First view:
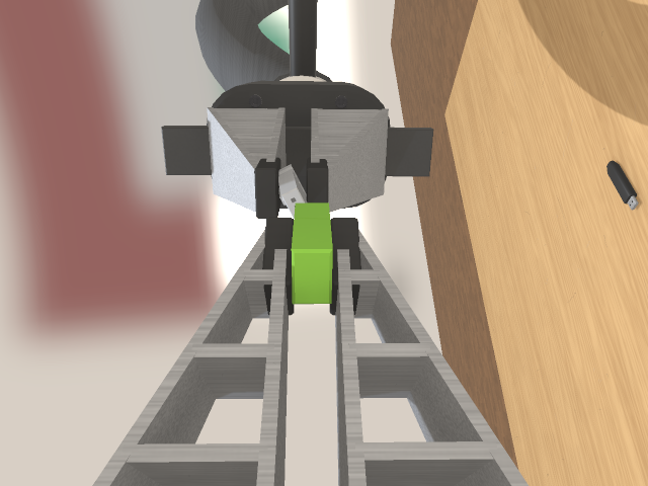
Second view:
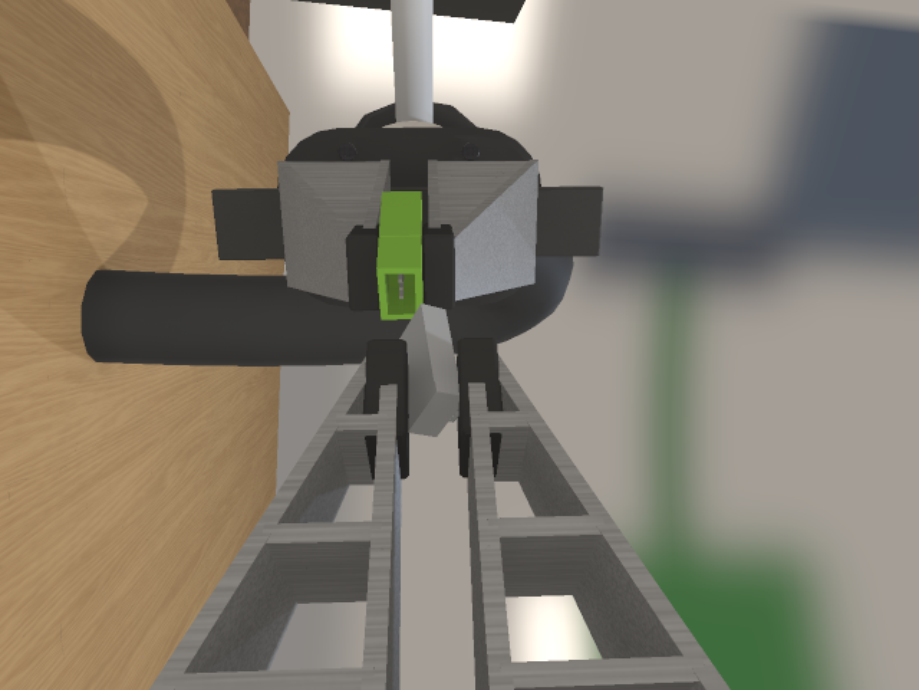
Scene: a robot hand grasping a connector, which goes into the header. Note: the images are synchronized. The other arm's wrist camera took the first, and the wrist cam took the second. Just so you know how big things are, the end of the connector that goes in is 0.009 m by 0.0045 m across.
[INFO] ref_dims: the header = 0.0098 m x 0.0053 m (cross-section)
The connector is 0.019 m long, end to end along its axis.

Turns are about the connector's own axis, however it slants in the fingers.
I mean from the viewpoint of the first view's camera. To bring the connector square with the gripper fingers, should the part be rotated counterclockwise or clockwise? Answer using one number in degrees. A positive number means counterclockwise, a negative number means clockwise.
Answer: -25.9
